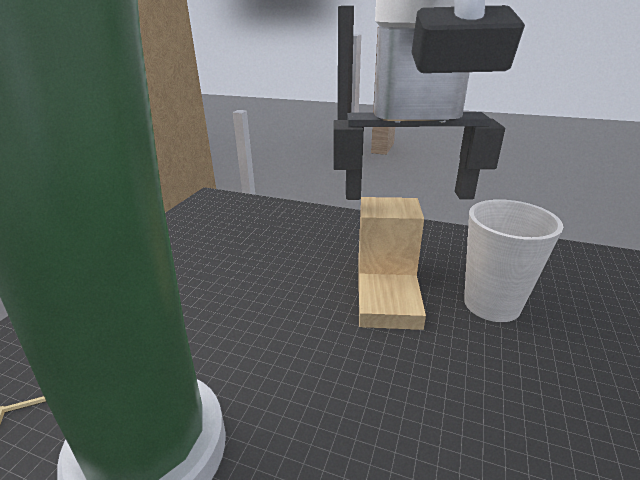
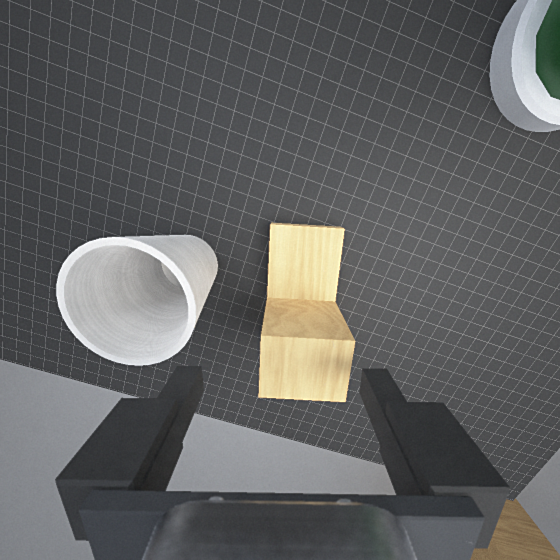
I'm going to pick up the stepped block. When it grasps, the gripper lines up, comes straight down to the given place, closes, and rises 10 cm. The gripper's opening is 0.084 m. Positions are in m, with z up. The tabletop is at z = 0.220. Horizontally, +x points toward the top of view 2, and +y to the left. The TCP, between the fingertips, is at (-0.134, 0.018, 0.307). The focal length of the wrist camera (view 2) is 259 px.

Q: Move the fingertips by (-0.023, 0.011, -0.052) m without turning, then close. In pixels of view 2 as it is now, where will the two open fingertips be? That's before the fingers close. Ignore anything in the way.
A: (212, 357) and (323, 358)

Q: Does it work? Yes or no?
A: No
